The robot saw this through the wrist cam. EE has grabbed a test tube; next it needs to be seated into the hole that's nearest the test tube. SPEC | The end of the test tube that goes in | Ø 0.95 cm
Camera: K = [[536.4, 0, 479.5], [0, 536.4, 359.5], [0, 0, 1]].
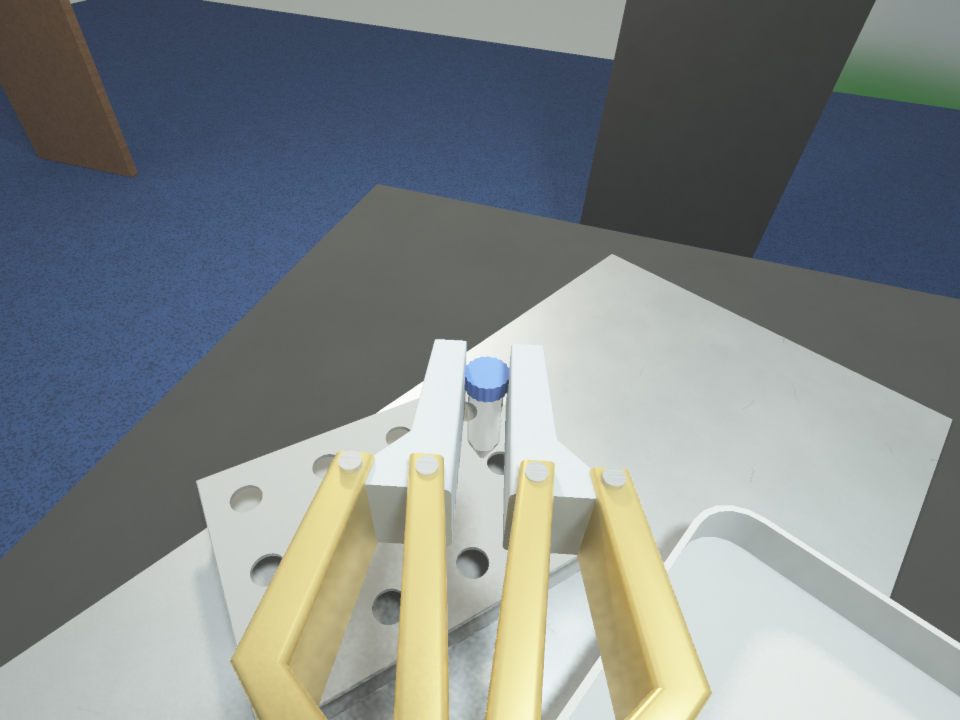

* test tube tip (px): (482, 455)
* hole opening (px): (472, 562)
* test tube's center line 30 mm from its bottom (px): (486, 387)
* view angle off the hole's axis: 26 deg
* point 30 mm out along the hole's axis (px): (477, 519)
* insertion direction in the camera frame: [-0.06, 0.72, 0.69]
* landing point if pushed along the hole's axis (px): (473, 542)
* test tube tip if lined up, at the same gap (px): (481, 476)
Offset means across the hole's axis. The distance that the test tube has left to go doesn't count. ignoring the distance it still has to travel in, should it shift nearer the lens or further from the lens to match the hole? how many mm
nearer the lens, 8 mm
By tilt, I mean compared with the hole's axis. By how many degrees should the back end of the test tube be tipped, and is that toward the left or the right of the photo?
2°, toward the right.
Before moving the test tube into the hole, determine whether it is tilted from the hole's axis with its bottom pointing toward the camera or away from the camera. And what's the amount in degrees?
0 deg
